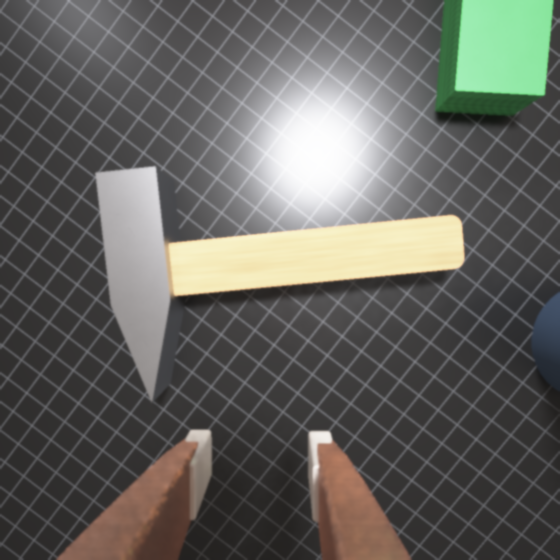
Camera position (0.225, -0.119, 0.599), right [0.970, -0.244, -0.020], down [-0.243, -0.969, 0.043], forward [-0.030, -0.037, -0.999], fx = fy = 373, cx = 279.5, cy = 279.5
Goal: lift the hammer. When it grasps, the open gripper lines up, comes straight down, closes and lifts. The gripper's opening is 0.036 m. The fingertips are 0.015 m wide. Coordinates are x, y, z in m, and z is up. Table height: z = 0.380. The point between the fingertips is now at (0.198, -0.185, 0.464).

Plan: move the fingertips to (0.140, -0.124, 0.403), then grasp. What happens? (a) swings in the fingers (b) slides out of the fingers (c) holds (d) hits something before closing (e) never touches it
d
